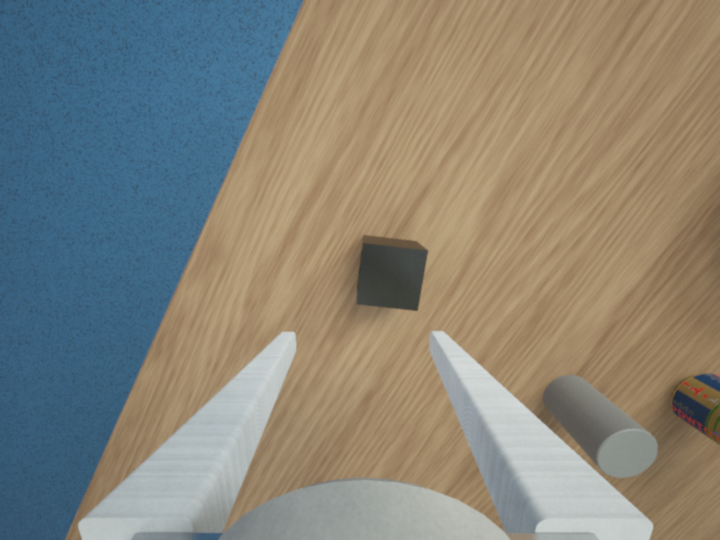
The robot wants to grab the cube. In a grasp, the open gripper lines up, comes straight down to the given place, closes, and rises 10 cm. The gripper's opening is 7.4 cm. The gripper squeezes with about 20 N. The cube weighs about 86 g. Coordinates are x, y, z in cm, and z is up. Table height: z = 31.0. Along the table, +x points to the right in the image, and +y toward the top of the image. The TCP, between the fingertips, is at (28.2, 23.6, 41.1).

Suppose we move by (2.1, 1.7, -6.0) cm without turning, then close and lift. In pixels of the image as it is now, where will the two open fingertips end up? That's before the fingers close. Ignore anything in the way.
(341, 281) and (441, 281)

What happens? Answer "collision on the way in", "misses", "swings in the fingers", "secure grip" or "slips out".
secure grip

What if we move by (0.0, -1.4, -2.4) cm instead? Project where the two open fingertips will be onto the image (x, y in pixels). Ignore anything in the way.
(305, 342) and (419, 341)

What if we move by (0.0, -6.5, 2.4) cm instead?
(292, 475) and (432, 475)

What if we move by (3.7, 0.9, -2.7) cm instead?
(362, 307) and (479, 306)

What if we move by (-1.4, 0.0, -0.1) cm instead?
(270, 340) and (403, 340)
